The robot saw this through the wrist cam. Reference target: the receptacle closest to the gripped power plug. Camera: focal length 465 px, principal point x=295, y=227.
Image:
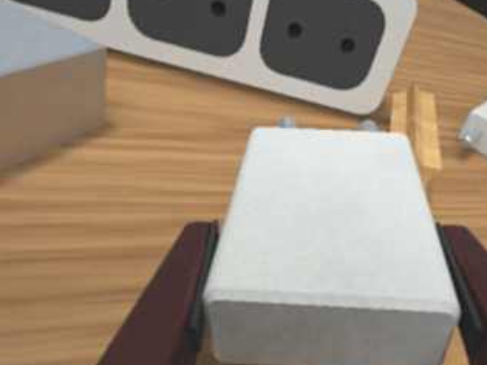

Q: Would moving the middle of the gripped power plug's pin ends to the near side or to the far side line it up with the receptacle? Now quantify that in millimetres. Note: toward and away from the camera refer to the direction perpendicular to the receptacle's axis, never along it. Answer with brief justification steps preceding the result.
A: Tip at x=327, y=126, receptacle at x=321, y=38
Gap along the axis ≈ 63.6 mm
Pushed straight in, it lands at x=321, y=44
Its miss has a component of 6.6 px to the far side
Scale that way ≈ 2.98 px/mm
Offset = 6.6 / 2.98 = 2.2 mm
=> near side, 2.2 mm
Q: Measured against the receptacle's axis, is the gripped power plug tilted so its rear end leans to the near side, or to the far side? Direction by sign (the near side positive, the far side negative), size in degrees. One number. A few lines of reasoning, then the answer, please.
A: If it were straight, the gripped power plug would be seen about 26° from end-on
It's seen about 25° from end-on
Its rear end leans 26 - 25 = 1° to the near side, so its tip points to the far side
=> +1
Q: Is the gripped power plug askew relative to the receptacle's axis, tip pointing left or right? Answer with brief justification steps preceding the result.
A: Tip at x=327, y=126
50 mm back along its center line: x=327, y=266
If it were straight, that would be at x=339, y=269
The difference has a component of 11.3 px left
At about 6.48 px/mm, that's 11.3 / 6.48 = 1.7 mm
Its rear end leans asin(1.7 / 50) = 2° that way, so its tip points right
=> right
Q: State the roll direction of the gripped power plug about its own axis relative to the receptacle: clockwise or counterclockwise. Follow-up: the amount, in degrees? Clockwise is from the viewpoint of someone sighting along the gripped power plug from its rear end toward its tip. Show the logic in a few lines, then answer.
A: Across its tip, its midline runs from x=279, y=123 to x=376, y=128
Matched to the receptacle, that would run from x=280, y=113 to x=373, y=138
So it's rolled about 14° counterclockwise
=> counterclockwise, 14°
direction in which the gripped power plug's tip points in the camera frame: [0.06, -0.61, 0.79]
